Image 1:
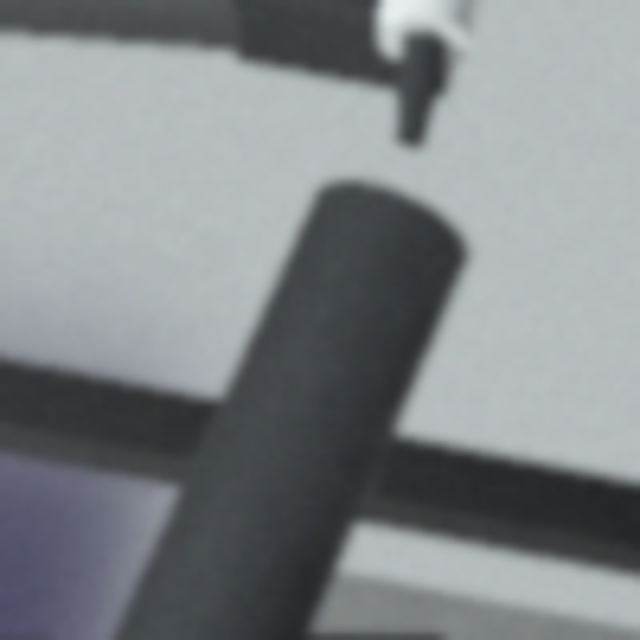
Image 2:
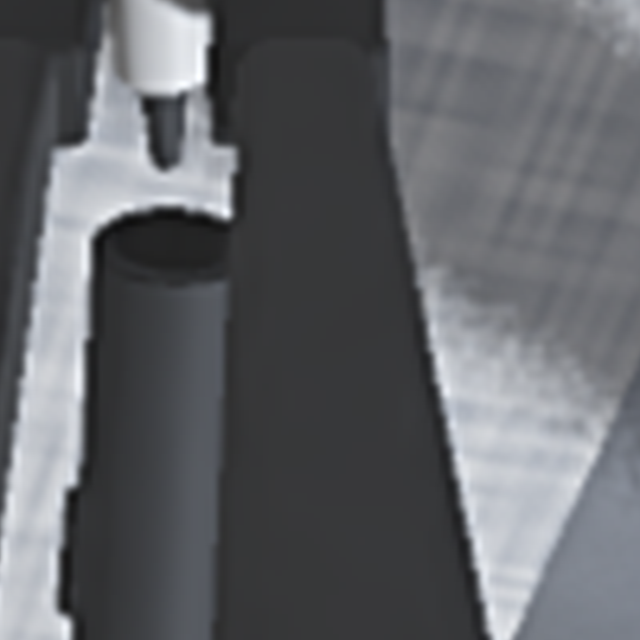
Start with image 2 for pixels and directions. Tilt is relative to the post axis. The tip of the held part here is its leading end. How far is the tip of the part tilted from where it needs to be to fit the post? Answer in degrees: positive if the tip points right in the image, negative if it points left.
+5°

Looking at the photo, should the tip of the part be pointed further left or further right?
It should be pointed further left.

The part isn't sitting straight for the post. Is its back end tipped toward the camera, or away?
Toward
